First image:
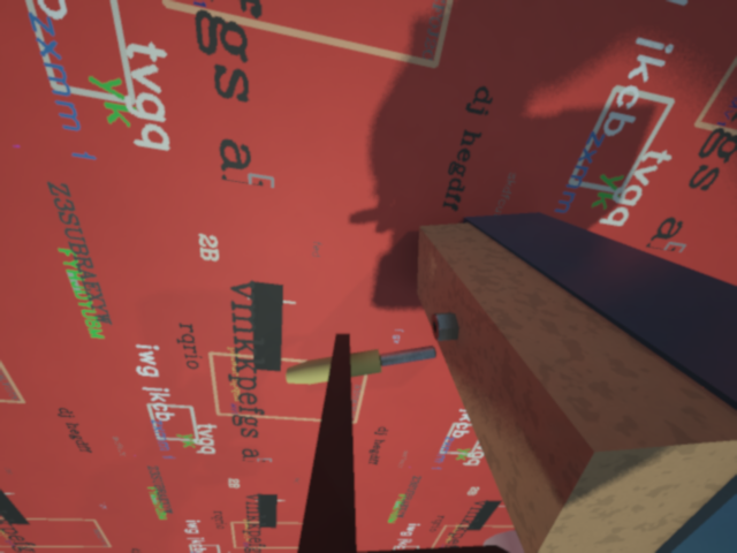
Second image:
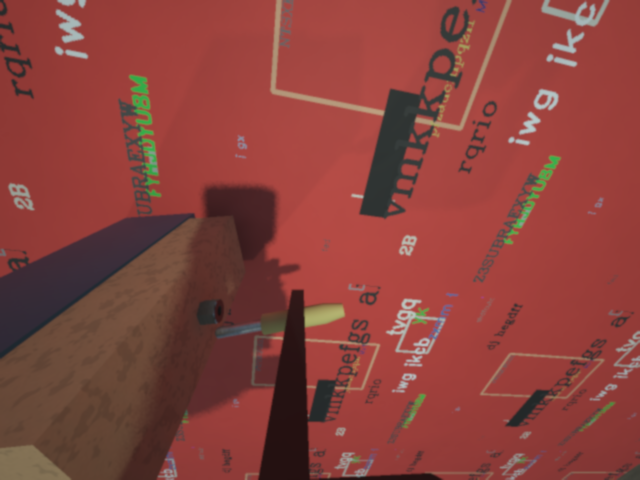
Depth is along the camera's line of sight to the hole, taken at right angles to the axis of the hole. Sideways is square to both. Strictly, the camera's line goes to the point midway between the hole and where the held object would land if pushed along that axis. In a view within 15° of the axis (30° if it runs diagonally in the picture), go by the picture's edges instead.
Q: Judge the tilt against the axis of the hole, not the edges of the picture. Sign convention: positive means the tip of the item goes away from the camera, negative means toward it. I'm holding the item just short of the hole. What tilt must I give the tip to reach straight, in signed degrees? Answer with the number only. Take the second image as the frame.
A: -5
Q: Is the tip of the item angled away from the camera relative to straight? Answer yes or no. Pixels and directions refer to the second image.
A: yes
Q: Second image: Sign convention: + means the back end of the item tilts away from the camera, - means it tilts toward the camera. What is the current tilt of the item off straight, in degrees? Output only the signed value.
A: -5
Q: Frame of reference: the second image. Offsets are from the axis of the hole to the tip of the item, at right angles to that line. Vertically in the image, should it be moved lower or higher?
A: Higher
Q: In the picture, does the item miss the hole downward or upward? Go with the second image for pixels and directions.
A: It misses downward in the picture.
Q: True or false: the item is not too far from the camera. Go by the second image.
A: True
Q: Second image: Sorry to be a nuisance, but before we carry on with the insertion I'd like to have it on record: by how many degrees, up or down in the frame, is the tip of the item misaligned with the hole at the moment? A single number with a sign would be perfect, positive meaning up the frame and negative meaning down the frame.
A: -5°
